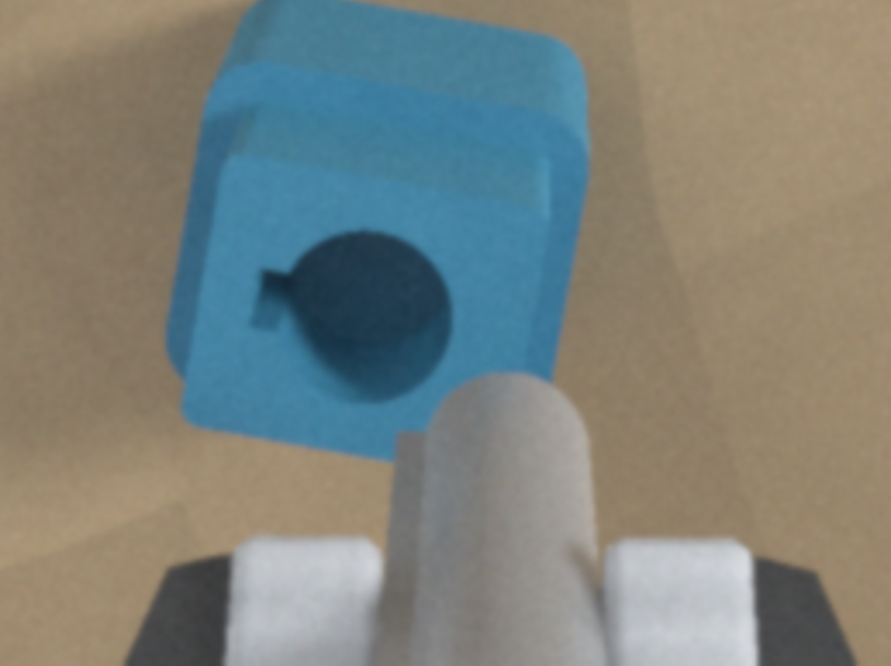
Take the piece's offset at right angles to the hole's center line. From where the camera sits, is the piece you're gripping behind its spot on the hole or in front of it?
Behind
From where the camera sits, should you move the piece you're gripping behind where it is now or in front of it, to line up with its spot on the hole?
In front
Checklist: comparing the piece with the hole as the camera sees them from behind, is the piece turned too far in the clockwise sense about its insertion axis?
No
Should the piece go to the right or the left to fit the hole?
It should go to the left.
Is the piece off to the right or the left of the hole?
It's off to the right.
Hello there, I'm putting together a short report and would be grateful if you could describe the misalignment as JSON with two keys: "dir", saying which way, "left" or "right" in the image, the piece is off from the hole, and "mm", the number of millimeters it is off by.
{"dir": "right", "mm": 7.2}
